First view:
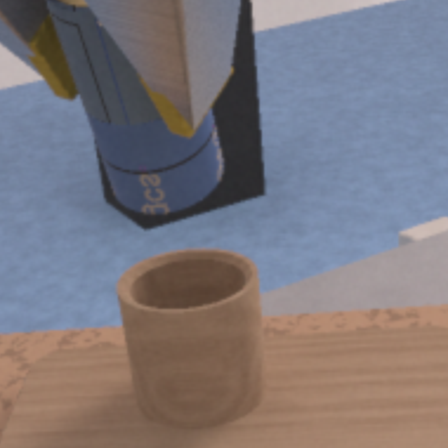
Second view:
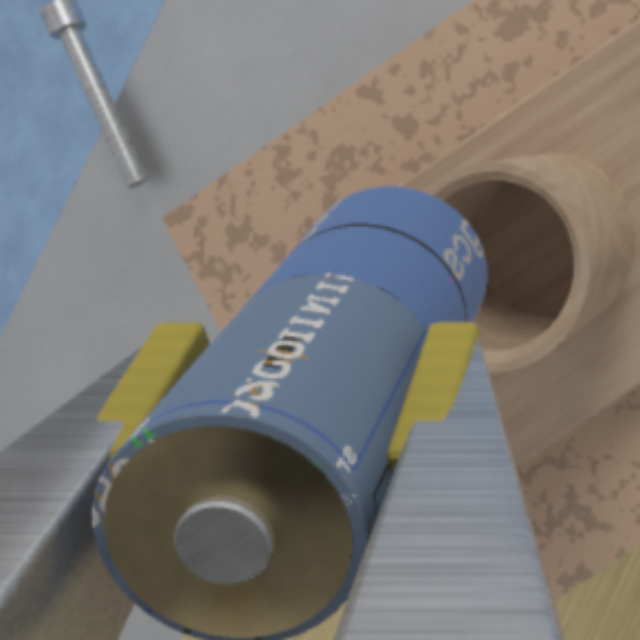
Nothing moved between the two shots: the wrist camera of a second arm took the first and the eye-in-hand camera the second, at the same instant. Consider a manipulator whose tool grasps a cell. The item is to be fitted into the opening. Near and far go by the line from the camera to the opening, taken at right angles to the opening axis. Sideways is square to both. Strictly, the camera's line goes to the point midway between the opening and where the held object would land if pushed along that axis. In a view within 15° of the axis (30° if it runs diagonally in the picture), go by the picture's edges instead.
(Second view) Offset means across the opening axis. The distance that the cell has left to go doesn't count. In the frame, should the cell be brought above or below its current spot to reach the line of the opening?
Below
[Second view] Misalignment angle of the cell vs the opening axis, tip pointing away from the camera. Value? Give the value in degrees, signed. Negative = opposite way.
1
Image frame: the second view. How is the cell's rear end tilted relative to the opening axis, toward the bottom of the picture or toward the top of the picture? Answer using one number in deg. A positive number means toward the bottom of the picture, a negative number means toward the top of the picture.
21
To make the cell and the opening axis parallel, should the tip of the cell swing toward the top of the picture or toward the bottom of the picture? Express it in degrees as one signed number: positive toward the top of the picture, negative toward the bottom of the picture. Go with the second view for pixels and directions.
-21
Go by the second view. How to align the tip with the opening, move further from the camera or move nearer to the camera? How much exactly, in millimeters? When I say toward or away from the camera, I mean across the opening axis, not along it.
Nearer, 3.2 mm
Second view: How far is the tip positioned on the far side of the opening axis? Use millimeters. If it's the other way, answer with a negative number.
3.2
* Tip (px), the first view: (167, 175)
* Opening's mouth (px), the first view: (187, 278)
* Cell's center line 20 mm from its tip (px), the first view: (147, 103)
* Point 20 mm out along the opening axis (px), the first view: (176, 198)
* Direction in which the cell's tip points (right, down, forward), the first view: [0.18, 0.59, 0.79]
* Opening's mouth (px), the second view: (490, 266)
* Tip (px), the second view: (397, 269)
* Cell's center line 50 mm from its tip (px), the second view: (228, 535)
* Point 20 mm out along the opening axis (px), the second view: (438, 288)
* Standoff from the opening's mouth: 23.8 mm
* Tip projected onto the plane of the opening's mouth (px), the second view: (464, 245)
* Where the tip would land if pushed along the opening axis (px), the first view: (180, 269)
